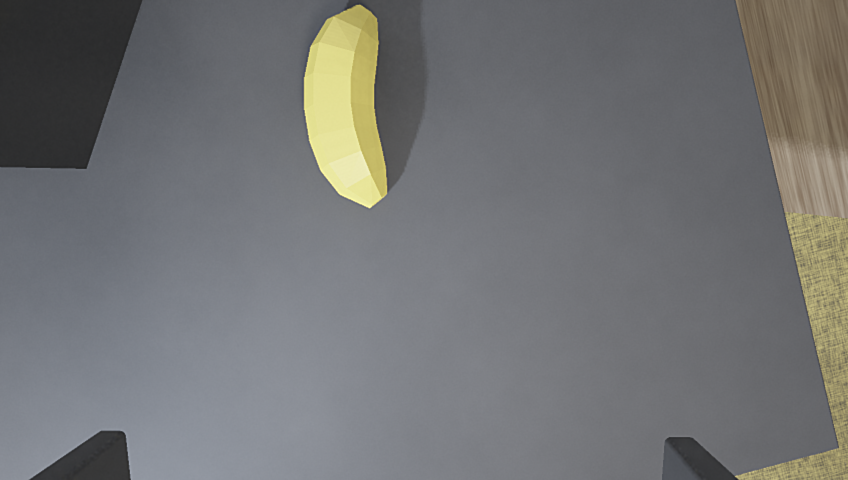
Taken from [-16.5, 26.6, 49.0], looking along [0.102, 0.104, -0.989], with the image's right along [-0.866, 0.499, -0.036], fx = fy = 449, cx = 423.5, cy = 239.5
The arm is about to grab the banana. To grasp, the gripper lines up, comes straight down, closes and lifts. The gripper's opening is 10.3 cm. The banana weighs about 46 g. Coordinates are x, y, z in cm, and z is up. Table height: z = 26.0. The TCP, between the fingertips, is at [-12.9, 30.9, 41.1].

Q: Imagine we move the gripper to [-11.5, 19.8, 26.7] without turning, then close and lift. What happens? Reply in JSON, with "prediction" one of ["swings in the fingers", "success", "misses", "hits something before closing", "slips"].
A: {"prediction": "success"}

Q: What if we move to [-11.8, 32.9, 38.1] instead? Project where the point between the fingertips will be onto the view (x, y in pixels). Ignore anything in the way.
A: [405, 474]

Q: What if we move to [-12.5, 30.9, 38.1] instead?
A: [390, 399]

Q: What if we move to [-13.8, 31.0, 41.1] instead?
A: [434, 449]

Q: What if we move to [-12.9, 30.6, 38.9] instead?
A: [395, 400]

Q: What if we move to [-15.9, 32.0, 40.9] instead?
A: [556, 440]
